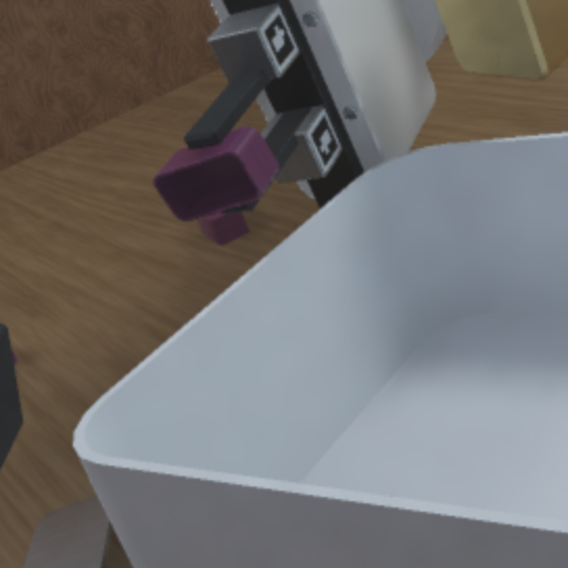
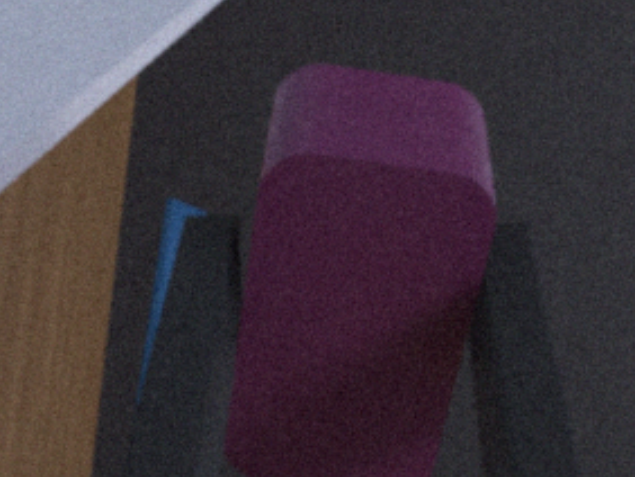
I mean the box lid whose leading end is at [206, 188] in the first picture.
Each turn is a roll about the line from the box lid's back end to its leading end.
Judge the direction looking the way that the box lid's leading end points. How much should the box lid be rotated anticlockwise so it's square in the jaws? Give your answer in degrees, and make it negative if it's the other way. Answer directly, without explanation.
8

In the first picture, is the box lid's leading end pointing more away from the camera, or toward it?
toward

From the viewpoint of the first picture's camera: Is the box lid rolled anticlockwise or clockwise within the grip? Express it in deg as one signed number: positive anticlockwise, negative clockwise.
8

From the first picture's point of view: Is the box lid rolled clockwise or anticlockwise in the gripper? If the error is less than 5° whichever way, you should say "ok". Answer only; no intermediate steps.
anticlockwise
